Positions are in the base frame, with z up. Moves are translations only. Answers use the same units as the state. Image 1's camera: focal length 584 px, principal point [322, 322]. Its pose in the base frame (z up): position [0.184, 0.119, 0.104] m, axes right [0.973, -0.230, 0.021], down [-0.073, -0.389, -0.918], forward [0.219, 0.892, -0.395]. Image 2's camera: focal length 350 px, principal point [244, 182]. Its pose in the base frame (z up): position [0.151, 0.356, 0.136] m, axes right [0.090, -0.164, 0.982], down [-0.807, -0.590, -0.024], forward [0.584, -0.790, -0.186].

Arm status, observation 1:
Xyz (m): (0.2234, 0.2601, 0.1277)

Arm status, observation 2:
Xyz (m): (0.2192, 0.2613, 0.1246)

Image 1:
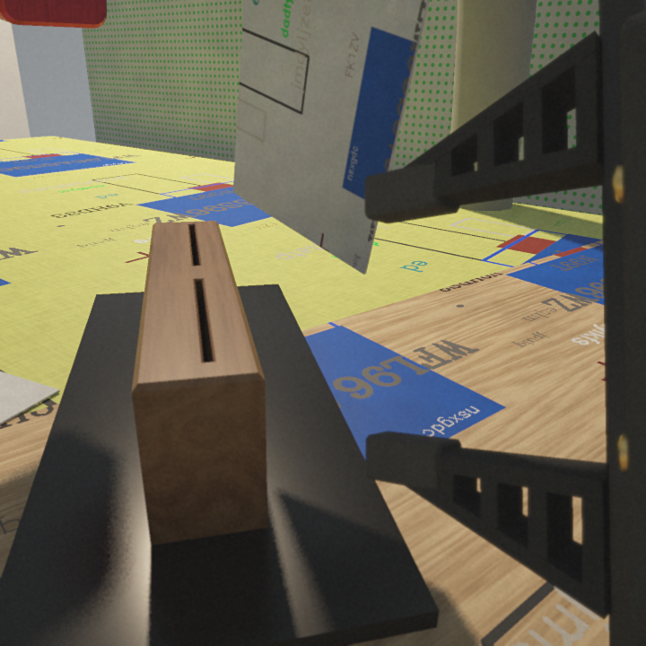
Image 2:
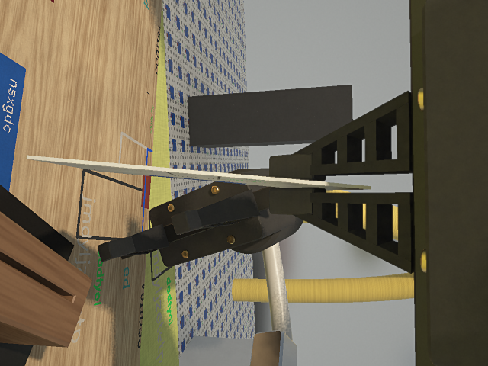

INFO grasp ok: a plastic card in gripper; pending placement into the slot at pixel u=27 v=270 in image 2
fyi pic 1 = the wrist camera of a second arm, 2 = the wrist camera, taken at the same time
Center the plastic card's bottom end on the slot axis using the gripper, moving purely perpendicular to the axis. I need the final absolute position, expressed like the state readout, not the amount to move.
(0.1915, 0.2425, 0.1246)
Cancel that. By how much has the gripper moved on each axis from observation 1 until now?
(-0.0042, 0.0012, -0.0031)
